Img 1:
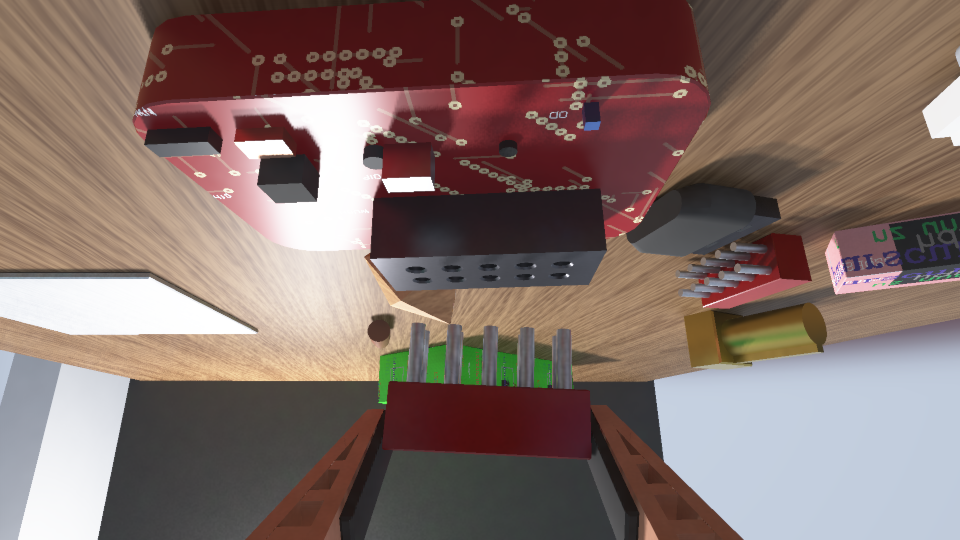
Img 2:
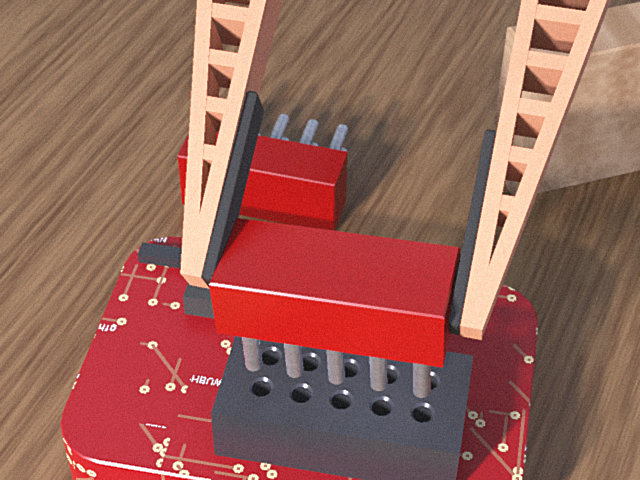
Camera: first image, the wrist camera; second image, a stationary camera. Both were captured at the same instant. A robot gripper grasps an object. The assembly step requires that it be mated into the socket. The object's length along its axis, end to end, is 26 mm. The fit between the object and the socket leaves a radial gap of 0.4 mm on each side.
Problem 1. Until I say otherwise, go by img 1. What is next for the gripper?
Tilt the object's rear end 4 degrees right, pivoting on its leading end. Twist it 3 degrees counterclockwise, as seen from its rear end. Move the object 4 mm to the near side. Then slide it straight in.

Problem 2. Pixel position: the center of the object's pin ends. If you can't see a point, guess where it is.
(490, 330)

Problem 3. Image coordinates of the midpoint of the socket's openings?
(489, 273)

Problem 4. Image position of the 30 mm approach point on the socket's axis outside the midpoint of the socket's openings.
(492, 410)

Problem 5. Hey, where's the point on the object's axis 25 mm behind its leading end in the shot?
(486, 446)

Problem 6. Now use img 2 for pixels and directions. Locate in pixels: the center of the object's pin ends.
(341, 361)

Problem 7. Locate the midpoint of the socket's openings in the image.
(344, 383)

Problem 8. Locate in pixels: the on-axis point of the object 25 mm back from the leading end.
(335, 269)

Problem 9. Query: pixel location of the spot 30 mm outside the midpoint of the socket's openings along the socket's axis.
(348, 280)

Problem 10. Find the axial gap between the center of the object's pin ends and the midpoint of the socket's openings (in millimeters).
12 mm

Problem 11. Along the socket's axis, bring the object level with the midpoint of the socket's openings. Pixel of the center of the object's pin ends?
(340, 401)

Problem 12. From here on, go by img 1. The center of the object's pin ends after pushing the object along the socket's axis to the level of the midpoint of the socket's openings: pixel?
(489, 278)

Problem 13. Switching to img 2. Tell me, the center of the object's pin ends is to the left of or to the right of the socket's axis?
Left

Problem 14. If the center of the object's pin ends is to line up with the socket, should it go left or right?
Right
